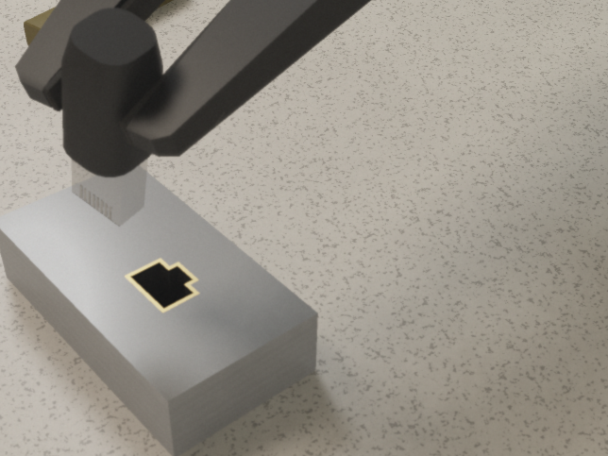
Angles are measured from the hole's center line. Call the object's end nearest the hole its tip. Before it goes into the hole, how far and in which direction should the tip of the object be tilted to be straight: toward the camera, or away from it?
14° toward the camera

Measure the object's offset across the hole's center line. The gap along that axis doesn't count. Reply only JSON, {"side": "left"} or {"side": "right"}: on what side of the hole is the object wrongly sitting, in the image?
{"side": "left"}

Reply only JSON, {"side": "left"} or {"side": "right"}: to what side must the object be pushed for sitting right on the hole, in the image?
{"side": "right"}

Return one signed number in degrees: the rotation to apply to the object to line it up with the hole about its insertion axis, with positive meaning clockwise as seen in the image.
15

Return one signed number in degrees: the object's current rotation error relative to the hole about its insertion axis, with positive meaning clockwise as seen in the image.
-15

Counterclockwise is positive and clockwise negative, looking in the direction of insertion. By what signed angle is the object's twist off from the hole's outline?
+15°

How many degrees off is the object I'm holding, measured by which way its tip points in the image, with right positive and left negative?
-7°

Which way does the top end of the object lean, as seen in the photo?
Right
